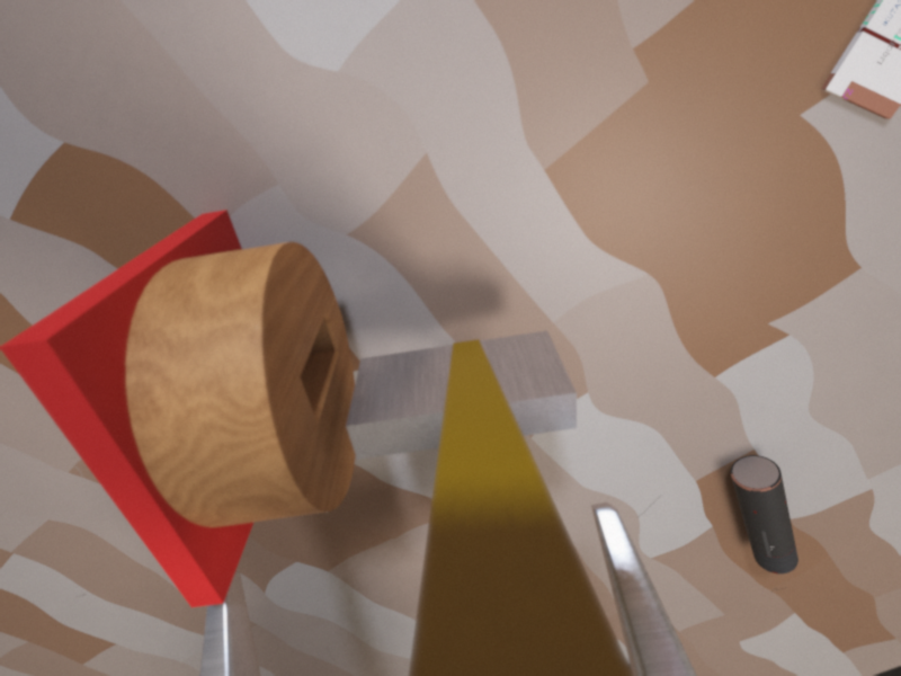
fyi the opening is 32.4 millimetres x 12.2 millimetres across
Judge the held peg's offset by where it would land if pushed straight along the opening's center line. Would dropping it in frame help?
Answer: No
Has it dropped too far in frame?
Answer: Yes
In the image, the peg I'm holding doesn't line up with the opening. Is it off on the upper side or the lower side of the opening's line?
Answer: lower
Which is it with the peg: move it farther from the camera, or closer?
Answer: Move it closer to the camera, 7 mm.
